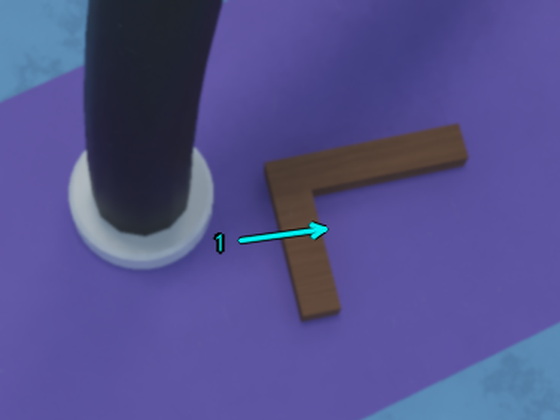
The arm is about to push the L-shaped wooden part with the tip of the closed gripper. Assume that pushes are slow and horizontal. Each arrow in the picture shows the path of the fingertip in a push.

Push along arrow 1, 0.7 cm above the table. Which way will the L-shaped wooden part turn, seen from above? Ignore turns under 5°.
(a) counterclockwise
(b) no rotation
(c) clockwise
a
